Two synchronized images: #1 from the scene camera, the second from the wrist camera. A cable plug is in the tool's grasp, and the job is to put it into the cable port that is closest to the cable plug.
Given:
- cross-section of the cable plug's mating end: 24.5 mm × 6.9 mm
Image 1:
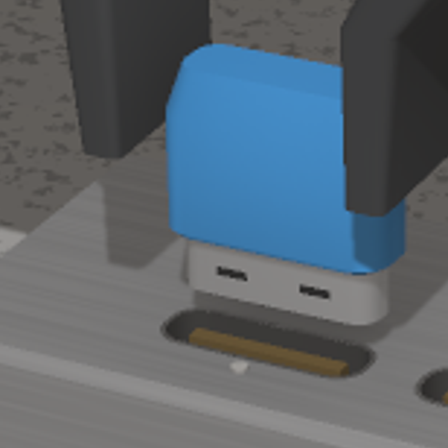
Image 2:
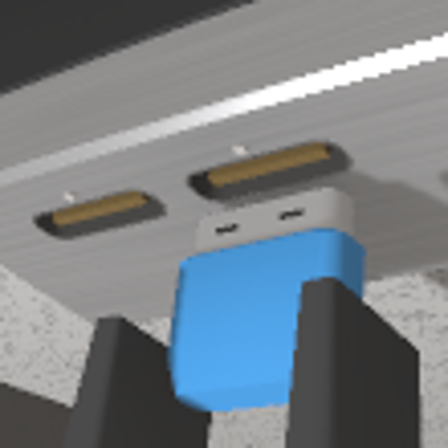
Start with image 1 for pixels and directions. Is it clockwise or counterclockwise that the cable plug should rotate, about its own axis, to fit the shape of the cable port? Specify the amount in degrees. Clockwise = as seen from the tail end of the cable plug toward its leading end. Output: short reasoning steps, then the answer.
Across its leading end, its midline runs from (194, 276) to (383, 318)
Matched to the cable port, that would run from (194, 276) to (383, 318)
So it's rolled about 0°
Final answer: 0°
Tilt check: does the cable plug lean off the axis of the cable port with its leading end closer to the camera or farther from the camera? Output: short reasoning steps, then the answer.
Leading end at (288, 297)
20 mm back along its center line: (284, 134)
If it were straight, that would be at (281, 137)
The difference has a component of 2.9 px farther from the camera
At about 3.98 px/mm, that's 2.9 / 3.98 = 0.7 mm
Its tail end leans asin(0.7 / 20) = 2° that way, so its leading end points closer to the camera
Final answer: closer
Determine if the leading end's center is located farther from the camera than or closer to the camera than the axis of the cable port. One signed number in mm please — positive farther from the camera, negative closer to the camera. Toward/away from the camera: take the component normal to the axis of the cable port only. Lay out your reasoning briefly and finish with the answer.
Image 1: leading end at (288, 297), cable port at (267, 343)
Image 2: leading end at (274, 212), cable port at (266, 173)
Let g be the gap along the axis, d the offset away from image 1's camera, and s the offset to the right in image 1
s ≈ 2.5 mm
In image 1 it looks 5.1 mm out along the axis: 0.88 g + 0.48 d = 5.1
In image 2 it looks 1.9 mm across the axis (right is positive): 0.92 d - 0.38 s = 1.9
Solving: g = 4.1 mm, d = 3.1 mm
Final answer: +3.1
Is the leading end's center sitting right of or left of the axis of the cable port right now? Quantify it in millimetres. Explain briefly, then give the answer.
Leading end at (288, 297), cable port at (267, 343)
Gap along the axis ≈ 4.1 mm
Pushed straight in, it lands at (289, 329)
Its miss has a component of 22.2 px right
Scale that way ≈ 8.76 px/mm
Offset = 22.2 / 8.76 = 2.5 mm
Final answer: 2.5 mm right
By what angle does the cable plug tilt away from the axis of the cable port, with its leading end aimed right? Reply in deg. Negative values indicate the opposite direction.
-1
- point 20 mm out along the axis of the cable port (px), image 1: (260, 183)
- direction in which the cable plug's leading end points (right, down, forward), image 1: [0.01, 0.85, 0.52]
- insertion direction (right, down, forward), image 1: [0.03, 0.83, 0.55]
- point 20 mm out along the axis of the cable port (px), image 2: (248, 300)
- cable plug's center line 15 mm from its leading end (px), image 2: (264, 309)
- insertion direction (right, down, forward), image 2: [0.04, -0.82, 0.57]
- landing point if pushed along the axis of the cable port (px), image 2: (277, 188)
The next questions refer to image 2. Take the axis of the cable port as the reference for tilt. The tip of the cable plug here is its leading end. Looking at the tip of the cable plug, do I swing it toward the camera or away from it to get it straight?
Away
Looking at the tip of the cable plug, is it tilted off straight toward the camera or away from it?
Toward
